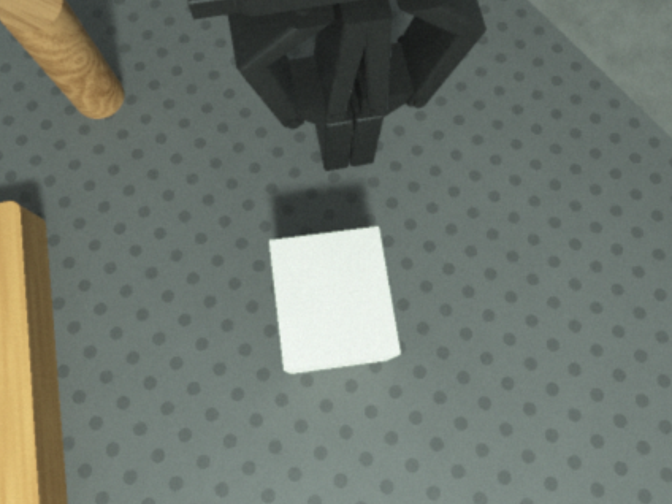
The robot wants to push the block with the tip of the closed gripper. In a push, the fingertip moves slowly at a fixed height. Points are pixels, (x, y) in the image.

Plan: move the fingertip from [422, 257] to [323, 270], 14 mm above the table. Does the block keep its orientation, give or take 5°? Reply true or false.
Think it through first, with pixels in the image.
In the image, it goes mostly left.
The center of mass is at [332, 304].
The push's line passes above the center of mass.
Pushing left, above the center of mass, turns it counterclockwise.
Answer: false
